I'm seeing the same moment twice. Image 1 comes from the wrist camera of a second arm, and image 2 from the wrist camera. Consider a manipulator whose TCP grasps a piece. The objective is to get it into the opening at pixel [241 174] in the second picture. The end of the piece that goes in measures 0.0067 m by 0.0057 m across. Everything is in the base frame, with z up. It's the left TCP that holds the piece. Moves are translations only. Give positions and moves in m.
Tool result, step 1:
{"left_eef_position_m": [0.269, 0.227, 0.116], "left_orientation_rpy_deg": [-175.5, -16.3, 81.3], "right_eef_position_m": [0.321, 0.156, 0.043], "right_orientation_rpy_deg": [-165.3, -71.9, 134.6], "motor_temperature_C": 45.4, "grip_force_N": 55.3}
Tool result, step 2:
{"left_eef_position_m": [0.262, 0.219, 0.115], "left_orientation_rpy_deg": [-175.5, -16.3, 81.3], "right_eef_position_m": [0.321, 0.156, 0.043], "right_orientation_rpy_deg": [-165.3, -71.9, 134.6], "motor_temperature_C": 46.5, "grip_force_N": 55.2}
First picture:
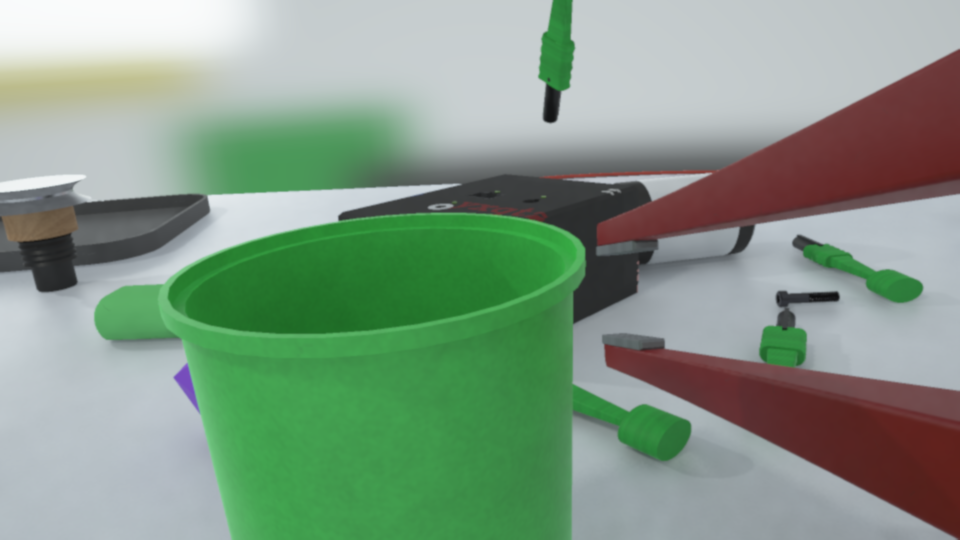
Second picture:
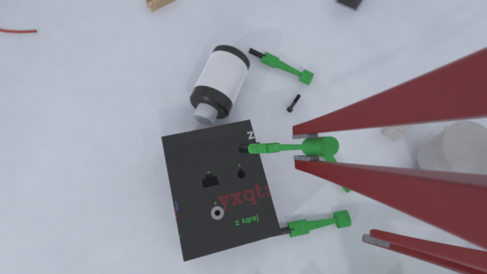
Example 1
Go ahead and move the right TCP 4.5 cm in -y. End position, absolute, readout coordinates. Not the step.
[0.321, 0.111, 0.043]

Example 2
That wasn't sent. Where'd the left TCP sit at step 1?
[0.269, 0.227, 0.116]
